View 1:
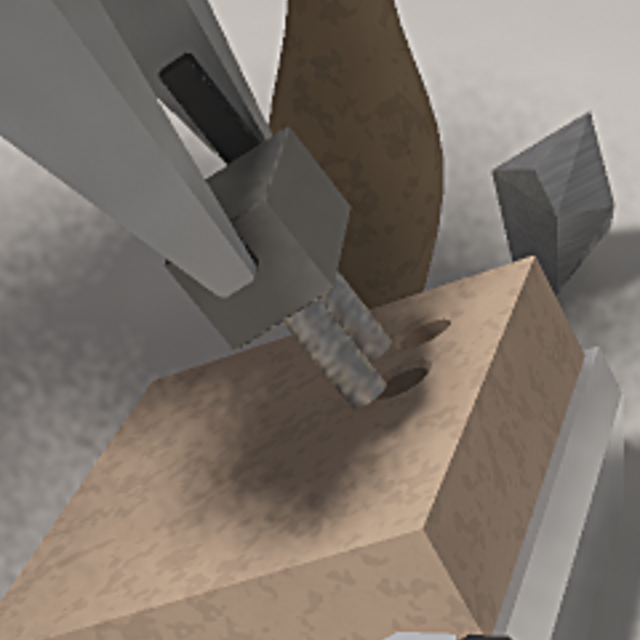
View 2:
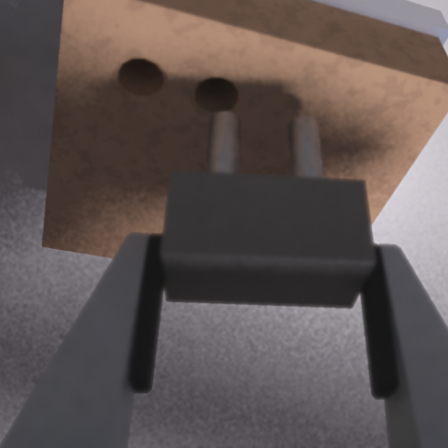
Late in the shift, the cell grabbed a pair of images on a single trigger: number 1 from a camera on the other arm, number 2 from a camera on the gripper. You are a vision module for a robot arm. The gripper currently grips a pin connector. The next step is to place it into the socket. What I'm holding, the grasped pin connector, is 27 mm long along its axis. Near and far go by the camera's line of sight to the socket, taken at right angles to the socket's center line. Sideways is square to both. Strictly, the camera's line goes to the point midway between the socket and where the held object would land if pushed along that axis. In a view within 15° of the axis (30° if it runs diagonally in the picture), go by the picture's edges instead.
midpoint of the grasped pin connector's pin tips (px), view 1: (372, 373)
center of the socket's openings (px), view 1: (411, 354)
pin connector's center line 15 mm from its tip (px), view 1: (292, 272)
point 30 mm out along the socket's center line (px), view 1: (295, 141)
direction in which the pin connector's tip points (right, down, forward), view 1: [0.52, 0.75, 0.41]
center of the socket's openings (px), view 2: (179, 89)
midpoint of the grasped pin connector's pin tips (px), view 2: (264, 124)
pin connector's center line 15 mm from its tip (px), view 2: (264, 206)
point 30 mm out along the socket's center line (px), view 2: (158, 240)
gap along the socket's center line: 5.2 mm
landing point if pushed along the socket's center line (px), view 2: (263, 103)
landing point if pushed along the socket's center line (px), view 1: (392, 409)

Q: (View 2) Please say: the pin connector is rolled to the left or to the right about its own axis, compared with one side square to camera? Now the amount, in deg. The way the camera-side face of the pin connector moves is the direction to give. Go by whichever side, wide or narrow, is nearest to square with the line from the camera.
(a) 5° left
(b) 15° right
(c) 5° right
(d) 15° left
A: c

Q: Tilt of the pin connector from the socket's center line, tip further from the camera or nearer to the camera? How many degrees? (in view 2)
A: 9° nearer

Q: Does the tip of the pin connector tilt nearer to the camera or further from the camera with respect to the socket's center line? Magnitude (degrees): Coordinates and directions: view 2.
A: 9° nearer

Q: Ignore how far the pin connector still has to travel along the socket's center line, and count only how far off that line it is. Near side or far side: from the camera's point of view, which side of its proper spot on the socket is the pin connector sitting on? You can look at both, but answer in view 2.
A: Far side

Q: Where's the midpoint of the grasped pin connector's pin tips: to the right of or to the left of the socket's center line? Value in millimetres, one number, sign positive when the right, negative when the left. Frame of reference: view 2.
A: 13.4

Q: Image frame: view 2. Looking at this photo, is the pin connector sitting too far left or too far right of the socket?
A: It's sitting too far right.

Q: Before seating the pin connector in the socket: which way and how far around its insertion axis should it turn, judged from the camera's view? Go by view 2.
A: clockwise 13°
